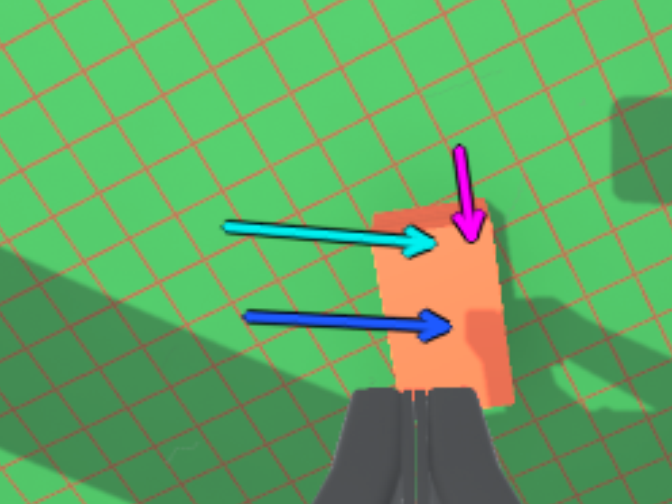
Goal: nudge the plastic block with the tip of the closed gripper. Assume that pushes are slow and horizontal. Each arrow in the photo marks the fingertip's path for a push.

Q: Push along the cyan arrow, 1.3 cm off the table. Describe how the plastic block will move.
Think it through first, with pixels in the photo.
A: The push goes from (227, 226) to (430, 243).
In the photo, it goes mostly right.
The center of mass is at (443, 308). Projected to the push's height, it's at (444, 313).
The push's line passes above the center of mass.
Pushing right, above the center of mass, turns it clockwise.
Answer: It slides, and turns clockwise by about 35° (seen from above).
